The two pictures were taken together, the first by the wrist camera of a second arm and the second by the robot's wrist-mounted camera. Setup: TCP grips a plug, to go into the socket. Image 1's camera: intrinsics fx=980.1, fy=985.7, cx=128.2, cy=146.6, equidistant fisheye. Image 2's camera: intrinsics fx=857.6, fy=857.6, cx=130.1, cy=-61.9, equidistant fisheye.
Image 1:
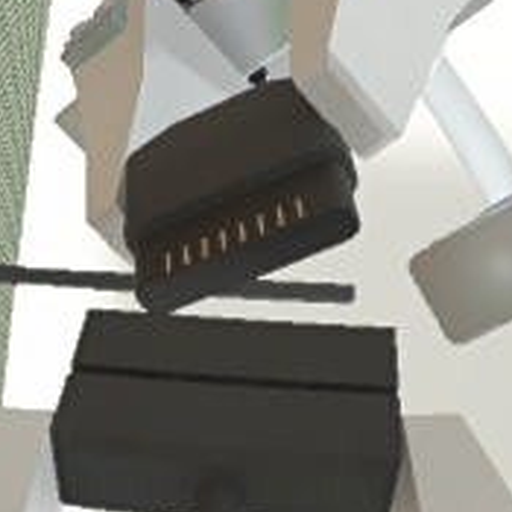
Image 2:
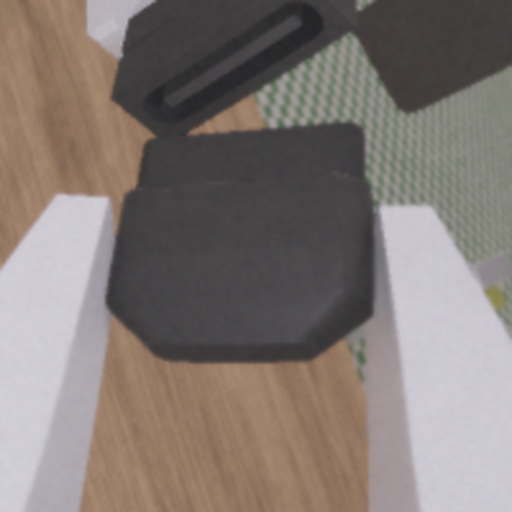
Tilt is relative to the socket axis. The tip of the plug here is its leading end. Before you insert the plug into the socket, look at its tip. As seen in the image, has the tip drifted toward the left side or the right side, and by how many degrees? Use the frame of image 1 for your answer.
The right side, 9.7 degrees
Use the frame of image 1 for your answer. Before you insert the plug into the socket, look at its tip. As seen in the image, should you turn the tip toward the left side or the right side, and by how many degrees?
The left side, 9.7 degrees
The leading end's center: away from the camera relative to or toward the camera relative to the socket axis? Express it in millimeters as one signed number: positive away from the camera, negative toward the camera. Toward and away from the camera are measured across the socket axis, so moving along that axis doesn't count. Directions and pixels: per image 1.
-6
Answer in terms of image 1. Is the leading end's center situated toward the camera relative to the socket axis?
Yes
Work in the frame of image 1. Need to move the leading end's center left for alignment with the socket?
No
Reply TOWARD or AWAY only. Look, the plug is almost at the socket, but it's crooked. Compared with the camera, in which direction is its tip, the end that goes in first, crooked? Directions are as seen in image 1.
AWAY
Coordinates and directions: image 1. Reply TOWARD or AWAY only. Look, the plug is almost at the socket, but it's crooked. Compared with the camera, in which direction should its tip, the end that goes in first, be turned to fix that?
TOWARD
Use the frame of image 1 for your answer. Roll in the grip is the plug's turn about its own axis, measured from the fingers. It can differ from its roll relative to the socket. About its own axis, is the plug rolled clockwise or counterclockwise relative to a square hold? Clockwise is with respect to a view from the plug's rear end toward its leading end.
Counterclockwise
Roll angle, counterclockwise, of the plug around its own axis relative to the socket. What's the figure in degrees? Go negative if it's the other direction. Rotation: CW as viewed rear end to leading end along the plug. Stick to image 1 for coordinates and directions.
-27.1
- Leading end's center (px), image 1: (245, 264)
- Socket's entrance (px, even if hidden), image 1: (239, 355)
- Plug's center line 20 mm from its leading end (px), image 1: (234, 171)
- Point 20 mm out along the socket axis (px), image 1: (250, 263)
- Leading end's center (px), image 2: (252, 142)
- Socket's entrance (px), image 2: (229, 67)
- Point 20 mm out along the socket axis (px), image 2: (222, 159)
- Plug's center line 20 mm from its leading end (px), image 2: (241, 263)
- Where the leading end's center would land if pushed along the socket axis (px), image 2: (254, 91)
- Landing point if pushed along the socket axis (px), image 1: (238, 319)
